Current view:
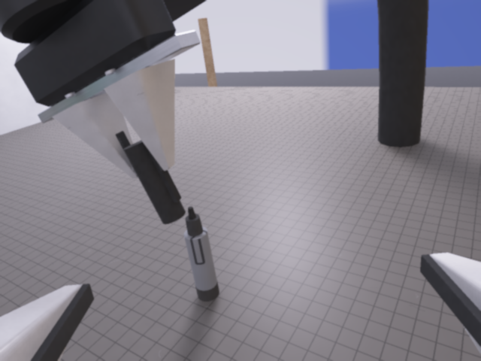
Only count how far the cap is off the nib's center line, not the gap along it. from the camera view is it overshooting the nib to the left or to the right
to the left
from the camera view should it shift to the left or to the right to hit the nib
to the right
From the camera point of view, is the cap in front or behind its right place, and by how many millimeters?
In front, 11.9 mm
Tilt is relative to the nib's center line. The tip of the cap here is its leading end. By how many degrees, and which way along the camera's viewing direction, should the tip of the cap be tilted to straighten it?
11.1° away from the camera
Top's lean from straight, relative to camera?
11.1° away from the camera.
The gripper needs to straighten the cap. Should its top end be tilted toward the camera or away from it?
toward
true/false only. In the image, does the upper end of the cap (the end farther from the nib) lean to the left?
true
